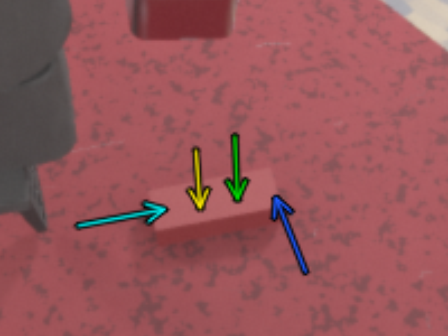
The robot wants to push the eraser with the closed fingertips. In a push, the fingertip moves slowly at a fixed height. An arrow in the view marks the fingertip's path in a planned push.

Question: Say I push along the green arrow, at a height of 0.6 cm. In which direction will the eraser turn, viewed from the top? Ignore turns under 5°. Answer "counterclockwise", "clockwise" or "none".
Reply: clockwise
